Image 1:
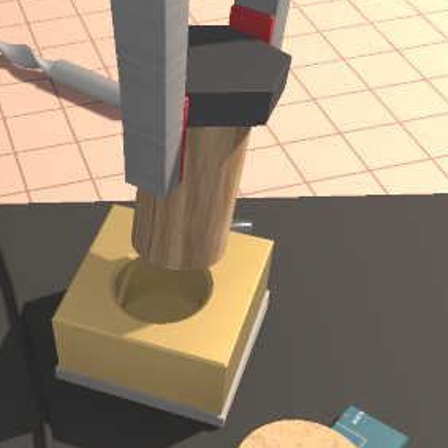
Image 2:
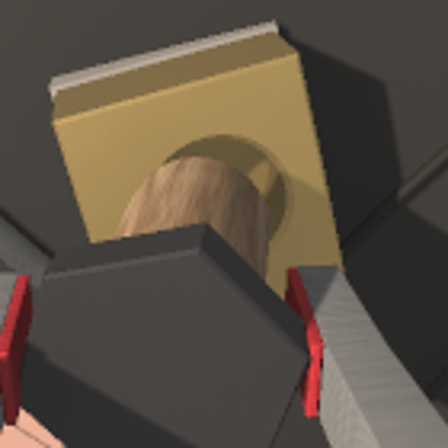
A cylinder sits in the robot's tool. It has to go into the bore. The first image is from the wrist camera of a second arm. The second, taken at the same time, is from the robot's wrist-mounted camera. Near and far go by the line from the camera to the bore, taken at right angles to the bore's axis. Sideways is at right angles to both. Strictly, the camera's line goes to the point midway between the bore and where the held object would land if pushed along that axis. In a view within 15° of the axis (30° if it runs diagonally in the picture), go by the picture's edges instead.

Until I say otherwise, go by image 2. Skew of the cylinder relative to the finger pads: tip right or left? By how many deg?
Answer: right, 9°

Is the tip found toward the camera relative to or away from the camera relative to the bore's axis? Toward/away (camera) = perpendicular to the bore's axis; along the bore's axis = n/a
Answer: toward

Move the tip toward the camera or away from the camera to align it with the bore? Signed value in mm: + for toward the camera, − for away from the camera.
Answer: -3.5
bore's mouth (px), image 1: (161, 283)
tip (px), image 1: (177, 247)
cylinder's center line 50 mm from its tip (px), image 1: (204, 86)
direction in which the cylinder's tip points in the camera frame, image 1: [-0.05, 0.72, 0.69]
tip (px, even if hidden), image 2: (199, 221)
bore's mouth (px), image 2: (220, 206)
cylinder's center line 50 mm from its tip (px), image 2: (163, 353)
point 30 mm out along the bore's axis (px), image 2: (245, 268)
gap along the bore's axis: 11.4 mm
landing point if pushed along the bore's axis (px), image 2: (192, 200)
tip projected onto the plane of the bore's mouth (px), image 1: (176, 273)

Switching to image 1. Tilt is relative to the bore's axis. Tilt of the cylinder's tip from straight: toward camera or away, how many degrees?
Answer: Toward, 11°

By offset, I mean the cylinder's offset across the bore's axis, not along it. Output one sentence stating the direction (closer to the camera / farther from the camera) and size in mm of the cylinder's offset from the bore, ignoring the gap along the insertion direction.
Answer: The cylinder is 4.1 mm farther from the camera.
